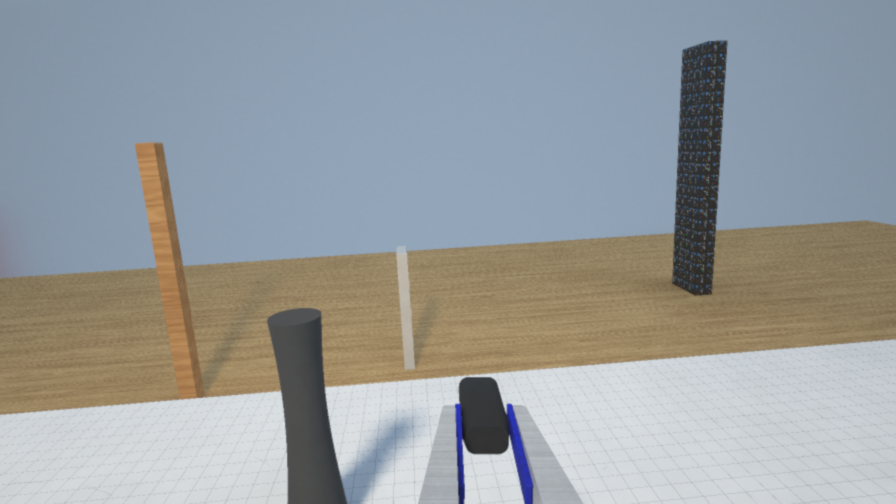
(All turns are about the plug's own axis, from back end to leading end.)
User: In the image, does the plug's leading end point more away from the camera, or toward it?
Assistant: Away
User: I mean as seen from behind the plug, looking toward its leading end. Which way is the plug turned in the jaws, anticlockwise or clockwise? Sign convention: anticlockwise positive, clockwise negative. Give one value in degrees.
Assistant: 0
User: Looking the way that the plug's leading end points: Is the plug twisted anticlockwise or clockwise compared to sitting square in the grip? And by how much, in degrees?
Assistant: 0°
